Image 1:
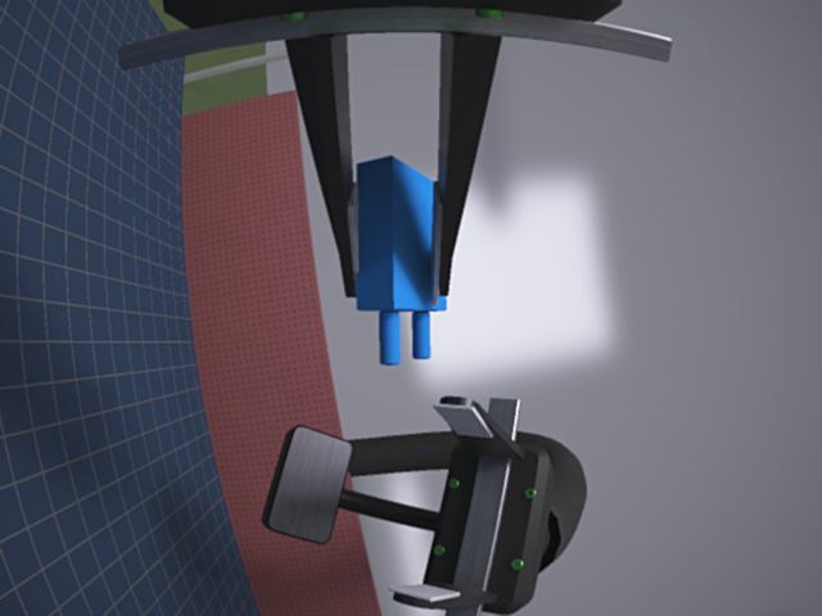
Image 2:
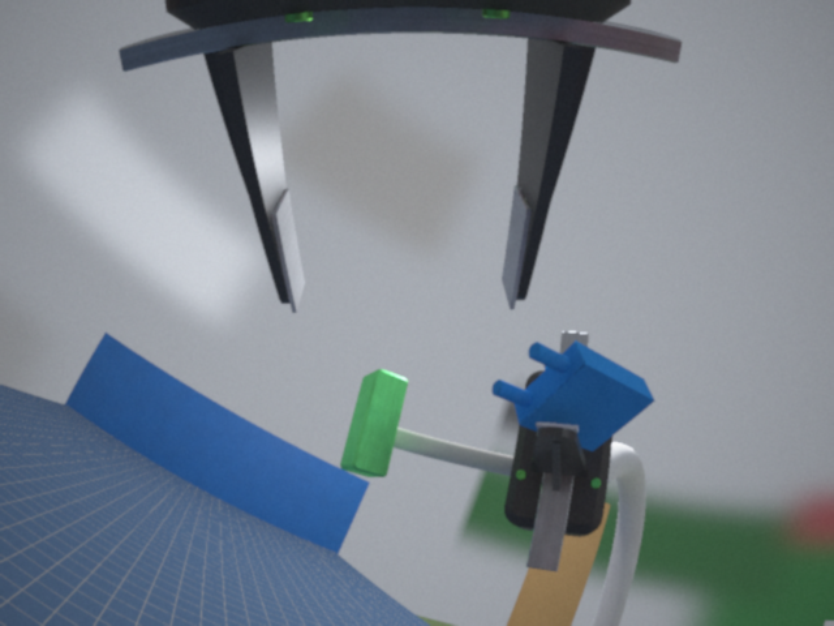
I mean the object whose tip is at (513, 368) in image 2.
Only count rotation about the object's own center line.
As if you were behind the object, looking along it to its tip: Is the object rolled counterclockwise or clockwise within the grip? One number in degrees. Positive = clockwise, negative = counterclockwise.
29
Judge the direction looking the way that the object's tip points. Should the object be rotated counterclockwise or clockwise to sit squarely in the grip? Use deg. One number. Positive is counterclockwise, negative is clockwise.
29
